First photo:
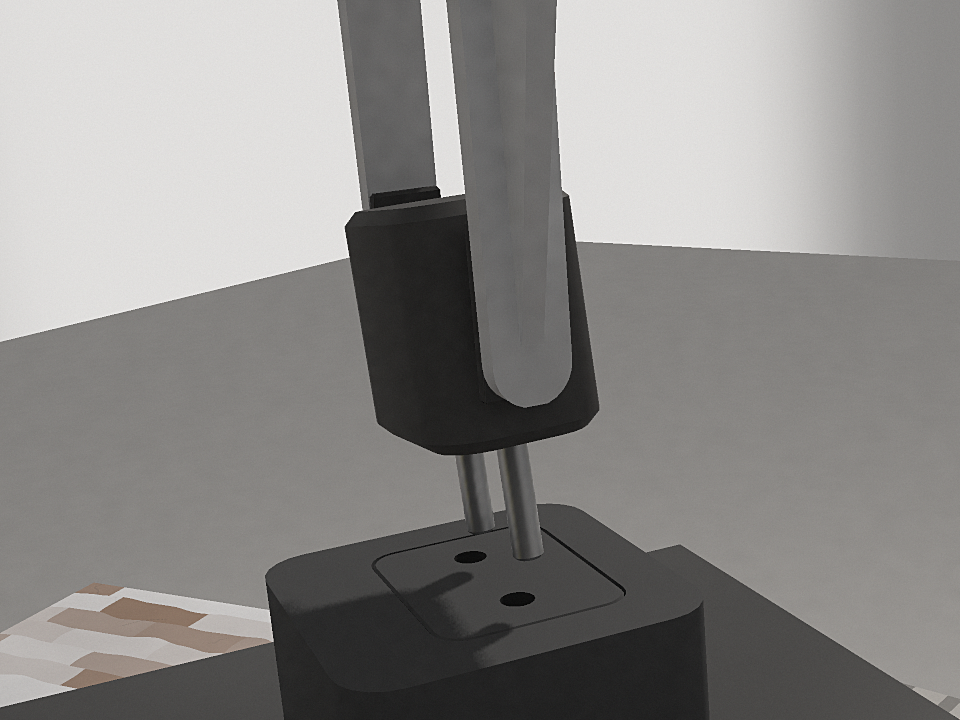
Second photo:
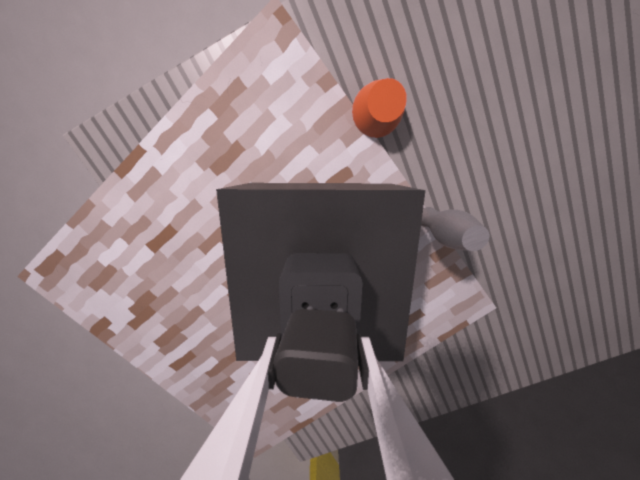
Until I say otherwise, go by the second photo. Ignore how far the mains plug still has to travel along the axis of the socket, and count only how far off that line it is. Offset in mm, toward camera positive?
0.8 mm
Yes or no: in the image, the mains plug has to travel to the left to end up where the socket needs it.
Yes
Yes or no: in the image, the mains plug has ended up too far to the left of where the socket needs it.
No
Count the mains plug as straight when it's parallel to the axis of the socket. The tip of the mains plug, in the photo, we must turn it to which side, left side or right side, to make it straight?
left
